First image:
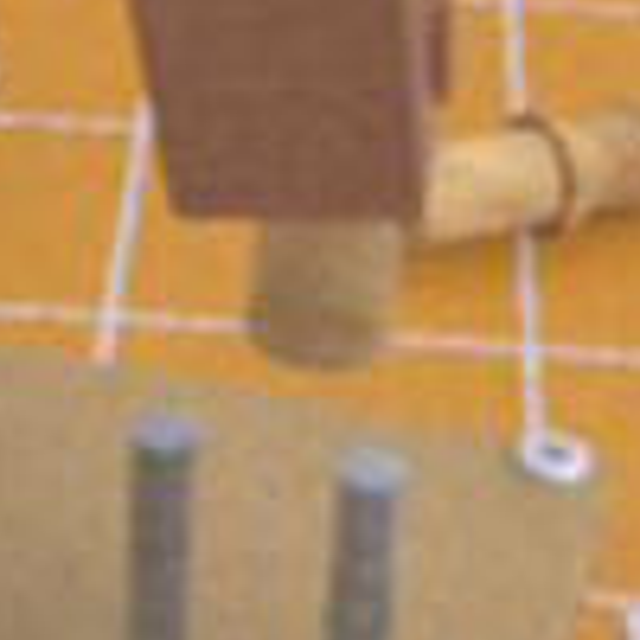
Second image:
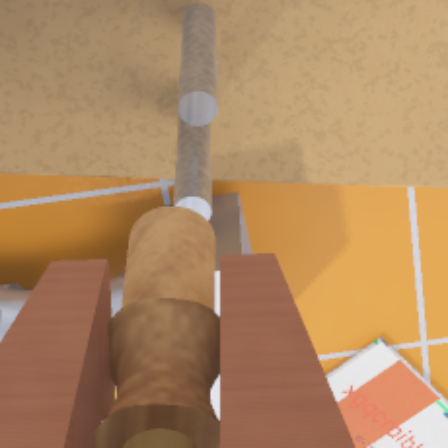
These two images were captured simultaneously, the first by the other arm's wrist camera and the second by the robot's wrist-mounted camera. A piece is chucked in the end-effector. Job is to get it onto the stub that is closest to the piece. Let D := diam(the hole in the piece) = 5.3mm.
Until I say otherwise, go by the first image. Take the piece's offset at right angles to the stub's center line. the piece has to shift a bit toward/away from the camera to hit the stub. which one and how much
away, 2 mm
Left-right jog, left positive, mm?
-5 mm
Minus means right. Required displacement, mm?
-5 mm
